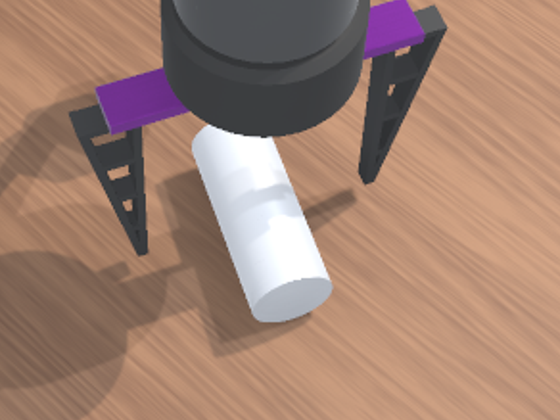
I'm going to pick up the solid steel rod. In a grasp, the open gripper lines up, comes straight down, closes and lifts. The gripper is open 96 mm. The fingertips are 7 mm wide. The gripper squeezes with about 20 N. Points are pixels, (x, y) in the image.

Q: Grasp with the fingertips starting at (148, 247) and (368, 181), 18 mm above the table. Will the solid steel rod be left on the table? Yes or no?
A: No
